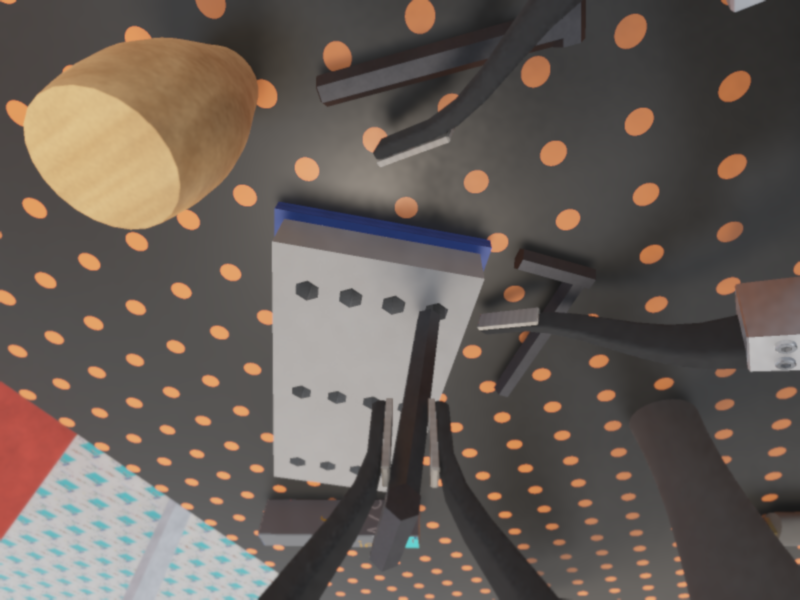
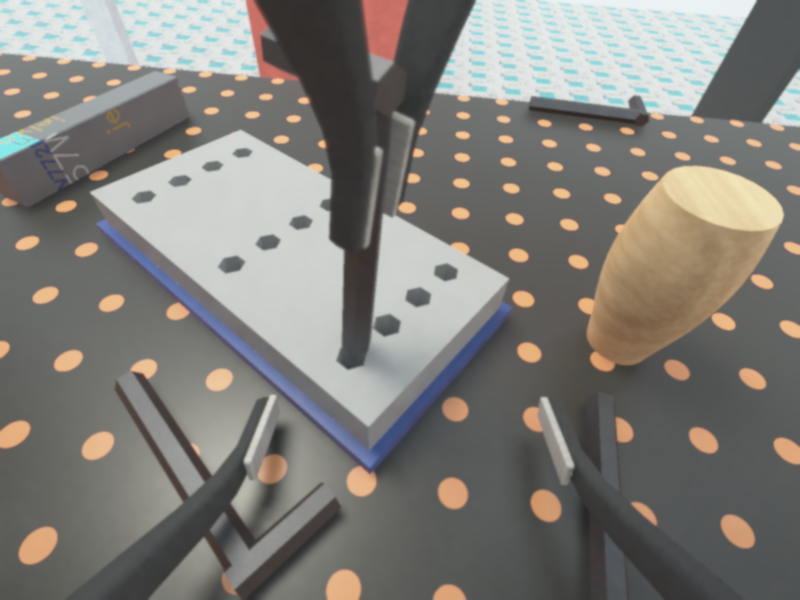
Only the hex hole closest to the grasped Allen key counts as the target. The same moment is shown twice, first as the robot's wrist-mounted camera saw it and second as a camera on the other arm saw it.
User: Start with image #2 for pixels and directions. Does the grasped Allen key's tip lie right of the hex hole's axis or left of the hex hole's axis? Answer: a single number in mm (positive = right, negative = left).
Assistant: 1.5
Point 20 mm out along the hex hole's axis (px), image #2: (348, 311)
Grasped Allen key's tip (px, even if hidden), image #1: (428, 317)
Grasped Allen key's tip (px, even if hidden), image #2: (356, 344)
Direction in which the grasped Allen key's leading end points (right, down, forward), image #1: [0.14, -0.60, 0.78]
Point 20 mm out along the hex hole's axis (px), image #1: (436, 352)
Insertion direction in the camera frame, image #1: [0.05, -0.62, 0.78]
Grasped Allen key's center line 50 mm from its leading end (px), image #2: (365, 185)
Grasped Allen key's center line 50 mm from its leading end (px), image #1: (410, 438)
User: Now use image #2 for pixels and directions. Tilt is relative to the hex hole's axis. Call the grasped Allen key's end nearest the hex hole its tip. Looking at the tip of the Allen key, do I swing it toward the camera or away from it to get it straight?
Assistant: Away
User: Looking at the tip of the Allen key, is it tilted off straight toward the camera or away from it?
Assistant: Toward
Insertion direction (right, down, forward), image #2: [-0.04, 0.66, 0.75]
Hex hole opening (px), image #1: (435, 312)
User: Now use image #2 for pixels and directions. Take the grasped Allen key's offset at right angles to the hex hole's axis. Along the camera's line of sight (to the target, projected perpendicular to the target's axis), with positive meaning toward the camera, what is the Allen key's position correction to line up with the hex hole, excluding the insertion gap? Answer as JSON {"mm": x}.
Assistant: {"mm": 2.1}
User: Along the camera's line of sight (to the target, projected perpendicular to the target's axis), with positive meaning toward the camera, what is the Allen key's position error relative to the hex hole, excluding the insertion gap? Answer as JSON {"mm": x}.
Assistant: {"mm": -2.1}
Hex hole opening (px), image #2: (351, 356)
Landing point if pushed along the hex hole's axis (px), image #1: (428, 312)
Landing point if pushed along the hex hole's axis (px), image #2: (356, 350)
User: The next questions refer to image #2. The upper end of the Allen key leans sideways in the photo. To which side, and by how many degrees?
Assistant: Right, 4°
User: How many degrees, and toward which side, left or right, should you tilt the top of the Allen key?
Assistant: 4 degrees, left
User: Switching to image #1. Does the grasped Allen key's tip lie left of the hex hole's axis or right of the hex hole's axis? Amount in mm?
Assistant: Left, 2.6 mm
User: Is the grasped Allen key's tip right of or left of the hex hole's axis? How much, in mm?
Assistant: Left, 2.6 mm
